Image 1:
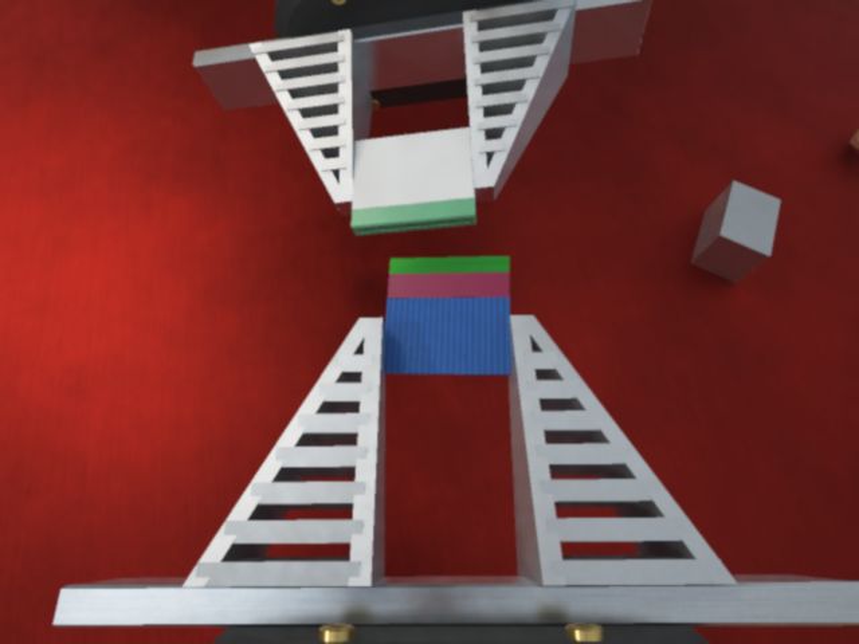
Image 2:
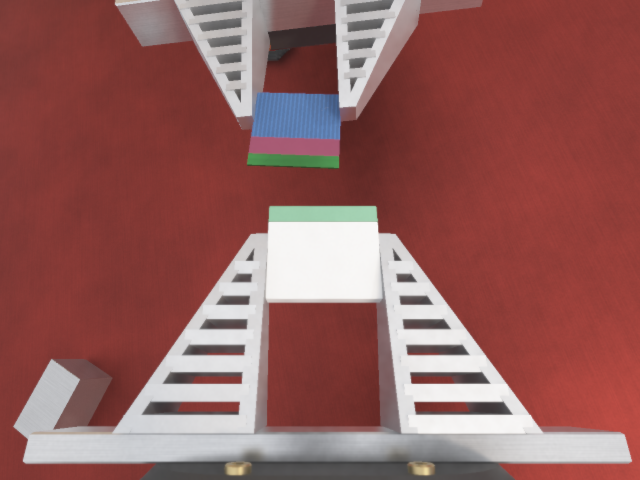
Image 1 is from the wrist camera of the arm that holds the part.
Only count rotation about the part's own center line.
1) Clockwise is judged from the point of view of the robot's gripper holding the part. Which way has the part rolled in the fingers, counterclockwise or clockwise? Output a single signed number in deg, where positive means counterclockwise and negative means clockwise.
+6
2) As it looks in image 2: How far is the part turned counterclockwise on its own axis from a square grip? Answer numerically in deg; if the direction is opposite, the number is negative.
-6
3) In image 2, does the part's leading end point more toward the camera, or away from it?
Toward
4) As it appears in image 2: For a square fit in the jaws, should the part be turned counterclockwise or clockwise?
Counterclockwise
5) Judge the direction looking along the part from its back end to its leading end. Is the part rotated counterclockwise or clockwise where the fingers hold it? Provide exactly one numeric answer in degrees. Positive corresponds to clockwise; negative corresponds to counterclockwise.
-6
